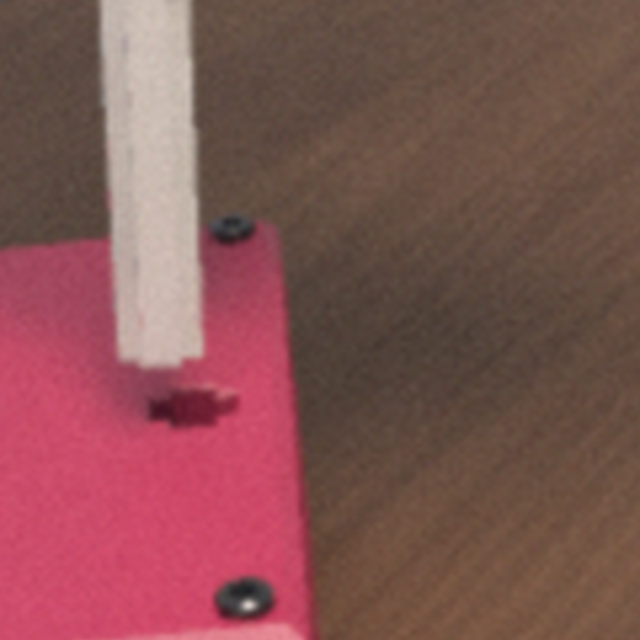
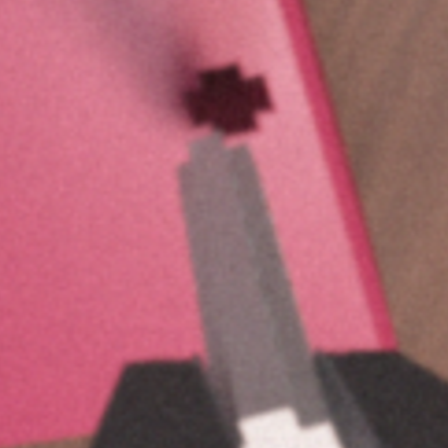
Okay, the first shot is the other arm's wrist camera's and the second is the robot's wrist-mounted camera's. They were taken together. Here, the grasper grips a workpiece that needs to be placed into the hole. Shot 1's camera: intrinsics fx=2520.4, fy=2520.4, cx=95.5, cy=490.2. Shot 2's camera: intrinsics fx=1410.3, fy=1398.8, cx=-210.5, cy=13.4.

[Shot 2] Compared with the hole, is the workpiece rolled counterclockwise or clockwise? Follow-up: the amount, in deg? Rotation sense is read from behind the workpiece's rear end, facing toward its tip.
5° counterclockwise
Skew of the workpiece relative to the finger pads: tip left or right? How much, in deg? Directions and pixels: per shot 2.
8° right
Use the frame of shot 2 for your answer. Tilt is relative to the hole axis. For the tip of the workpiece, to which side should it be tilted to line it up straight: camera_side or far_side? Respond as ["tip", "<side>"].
["tip", "camera_side"]
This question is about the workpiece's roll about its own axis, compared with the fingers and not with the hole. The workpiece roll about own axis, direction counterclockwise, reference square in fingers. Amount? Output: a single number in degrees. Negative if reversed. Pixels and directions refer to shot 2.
21
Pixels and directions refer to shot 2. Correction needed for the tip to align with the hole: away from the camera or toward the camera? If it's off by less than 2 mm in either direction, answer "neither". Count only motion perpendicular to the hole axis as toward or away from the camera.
toward
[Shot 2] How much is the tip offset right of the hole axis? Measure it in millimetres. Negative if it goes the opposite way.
-2
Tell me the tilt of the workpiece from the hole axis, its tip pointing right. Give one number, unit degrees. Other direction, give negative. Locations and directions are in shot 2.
-3
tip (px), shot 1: [159, 352]
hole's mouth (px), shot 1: [193, 406]
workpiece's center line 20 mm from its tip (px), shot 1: [151, 164]
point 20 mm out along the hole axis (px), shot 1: [170, 233]
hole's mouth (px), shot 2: [227, 102]
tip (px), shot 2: [217, 168]
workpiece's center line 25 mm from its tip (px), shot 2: [242, 280]
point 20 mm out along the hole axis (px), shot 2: [238, 197]
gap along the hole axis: 8 mm
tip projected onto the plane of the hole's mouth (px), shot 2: [213, 130]
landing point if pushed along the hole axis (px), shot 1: [169, 423]
